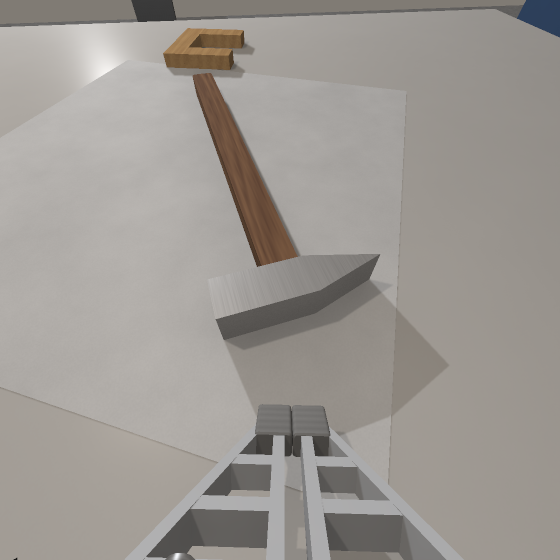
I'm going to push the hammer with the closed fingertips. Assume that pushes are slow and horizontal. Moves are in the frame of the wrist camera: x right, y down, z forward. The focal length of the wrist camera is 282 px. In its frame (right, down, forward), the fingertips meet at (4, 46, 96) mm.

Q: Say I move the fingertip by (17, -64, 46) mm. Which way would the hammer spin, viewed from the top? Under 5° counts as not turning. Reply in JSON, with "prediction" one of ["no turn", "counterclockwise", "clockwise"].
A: {"prediction": "counterclockwise"}

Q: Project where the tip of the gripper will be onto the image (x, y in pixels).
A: (321, 243)

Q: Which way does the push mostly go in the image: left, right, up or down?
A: up
